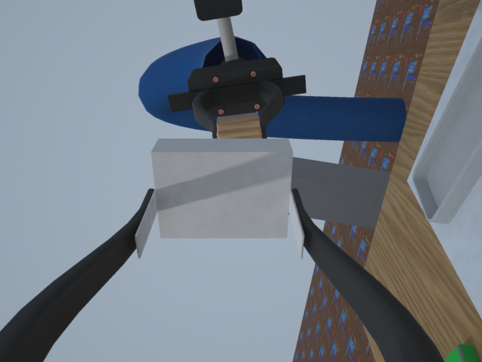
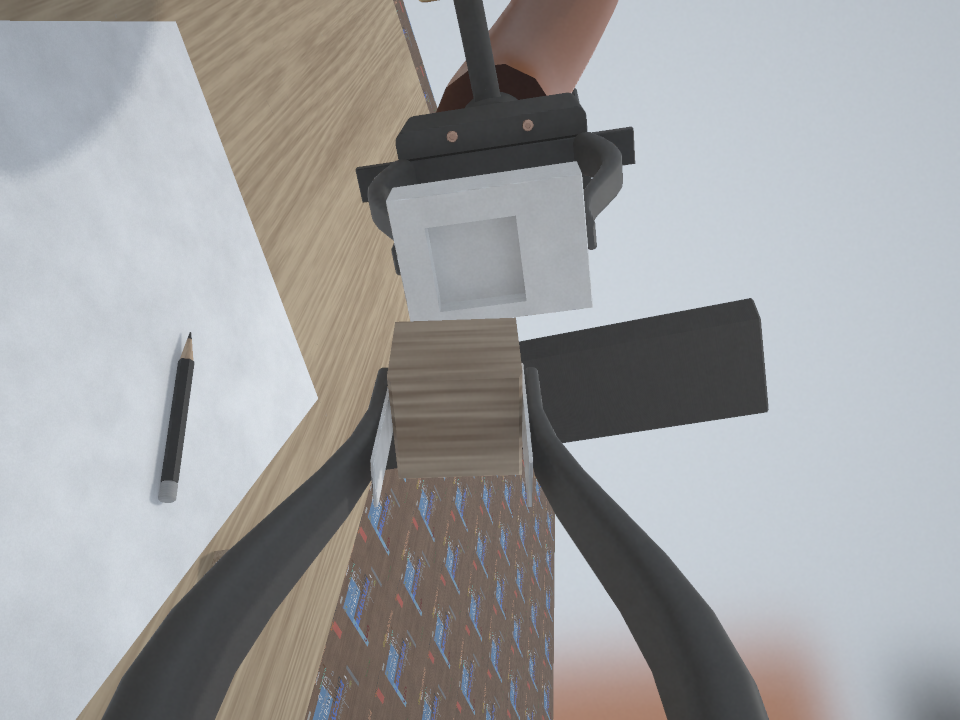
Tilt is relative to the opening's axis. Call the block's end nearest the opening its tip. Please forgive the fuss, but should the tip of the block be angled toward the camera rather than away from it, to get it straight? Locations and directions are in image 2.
No
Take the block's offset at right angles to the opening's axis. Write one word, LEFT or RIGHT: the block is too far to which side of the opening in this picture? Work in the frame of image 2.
LEFT
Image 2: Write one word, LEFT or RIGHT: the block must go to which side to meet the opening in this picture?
RIGHT
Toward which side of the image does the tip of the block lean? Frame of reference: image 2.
Left
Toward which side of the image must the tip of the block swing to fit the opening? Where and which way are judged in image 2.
Right
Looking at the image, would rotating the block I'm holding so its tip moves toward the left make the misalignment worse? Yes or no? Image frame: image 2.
Yes
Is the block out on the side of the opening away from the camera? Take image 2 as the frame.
Yes
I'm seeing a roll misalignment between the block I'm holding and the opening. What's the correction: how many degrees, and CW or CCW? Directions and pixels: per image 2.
7° CCW
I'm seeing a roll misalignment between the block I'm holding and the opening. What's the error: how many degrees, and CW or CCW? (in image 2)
7° CW
